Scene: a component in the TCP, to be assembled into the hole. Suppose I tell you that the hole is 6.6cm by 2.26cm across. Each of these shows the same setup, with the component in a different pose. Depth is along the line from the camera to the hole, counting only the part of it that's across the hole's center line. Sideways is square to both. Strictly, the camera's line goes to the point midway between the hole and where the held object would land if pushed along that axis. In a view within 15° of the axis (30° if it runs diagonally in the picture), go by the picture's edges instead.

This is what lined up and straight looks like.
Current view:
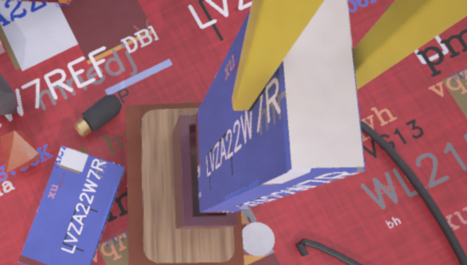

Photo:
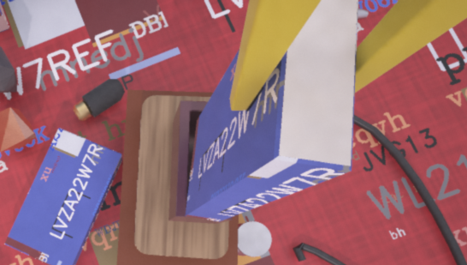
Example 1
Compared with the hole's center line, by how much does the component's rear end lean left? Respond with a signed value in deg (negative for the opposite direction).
-2.5

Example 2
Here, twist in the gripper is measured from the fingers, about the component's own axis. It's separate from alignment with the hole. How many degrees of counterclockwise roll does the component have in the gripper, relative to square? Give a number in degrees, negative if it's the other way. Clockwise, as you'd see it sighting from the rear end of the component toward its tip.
-9.6

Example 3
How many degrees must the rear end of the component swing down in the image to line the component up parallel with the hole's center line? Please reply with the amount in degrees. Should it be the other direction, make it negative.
2.8

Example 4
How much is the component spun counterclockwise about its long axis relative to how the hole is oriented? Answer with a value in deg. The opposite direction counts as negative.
-5.2
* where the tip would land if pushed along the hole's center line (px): (205, 171)

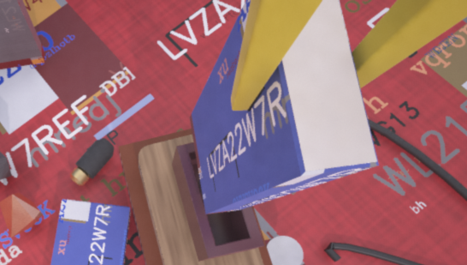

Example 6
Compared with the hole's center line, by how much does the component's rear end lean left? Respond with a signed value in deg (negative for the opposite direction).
-2.3

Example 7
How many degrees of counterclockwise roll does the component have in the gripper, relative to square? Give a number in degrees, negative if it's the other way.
6.8

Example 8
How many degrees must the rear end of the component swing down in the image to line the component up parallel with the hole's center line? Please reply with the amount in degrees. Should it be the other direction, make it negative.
-5.7

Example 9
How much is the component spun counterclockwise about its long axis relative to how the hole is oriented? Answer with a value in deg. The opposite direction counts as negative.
-5.2

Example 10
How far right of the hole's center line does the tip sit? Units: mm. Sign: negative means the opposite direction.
-4
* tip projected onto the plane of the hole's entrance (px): (210, 168)

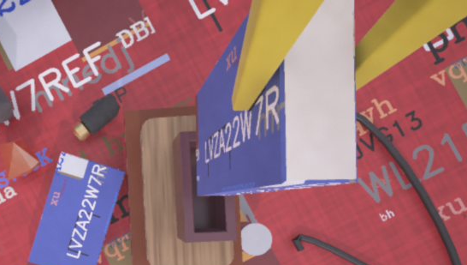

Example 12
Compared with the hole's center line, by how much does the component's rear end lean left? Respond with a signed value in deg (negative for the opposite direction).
0.0

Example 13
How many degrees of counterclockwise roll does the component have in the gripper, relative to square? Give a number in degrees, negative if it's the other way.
0.0

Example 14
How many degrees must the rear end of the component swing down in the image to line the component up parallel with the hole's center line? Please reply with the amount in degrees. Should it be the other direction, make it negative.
0.0

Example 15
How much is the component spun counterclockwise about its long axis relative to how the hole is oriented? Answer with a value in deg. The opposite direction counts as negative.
-2.0

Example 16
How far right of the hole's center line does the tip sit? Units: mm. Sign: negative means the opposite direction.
-2
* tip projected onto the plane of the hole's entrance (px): (205, 151)

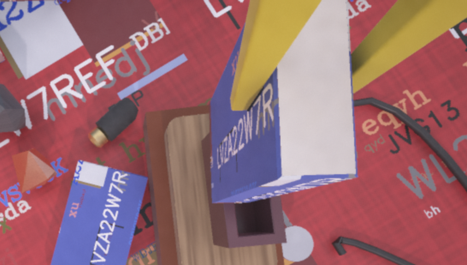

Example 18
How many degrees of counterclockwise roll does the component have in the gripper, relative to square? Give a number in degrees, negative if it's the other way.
0.0

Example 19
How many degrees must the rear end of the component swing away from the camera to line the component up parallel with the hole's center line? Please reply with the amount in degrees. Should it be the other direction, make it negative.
4.8

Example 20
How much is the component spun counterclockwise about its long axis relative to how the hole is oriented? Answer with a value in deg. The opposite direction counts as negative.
-4.8

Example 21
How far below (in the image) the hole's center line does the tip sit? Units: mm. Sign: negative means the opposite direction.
-24
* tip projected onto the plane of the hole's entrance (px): (226, 153)

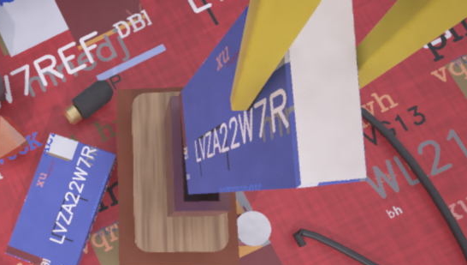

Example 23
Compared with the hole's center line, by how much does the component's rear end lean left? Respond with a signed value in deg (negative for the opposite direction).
-5.2

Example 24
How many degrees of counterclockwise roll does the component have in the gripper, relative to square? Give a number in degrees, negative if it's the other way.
4.7

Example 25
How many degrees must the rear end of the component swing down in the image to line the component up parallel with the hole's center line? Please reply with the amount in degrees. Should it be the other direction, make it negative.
-8.0

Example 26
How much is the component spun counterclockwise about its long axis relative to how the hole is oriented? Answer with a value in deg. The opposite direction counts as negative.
5.1

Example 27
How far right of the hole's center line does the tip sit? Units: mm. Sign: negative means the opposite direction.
-1
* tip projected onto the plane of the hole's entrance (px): (197, 145)
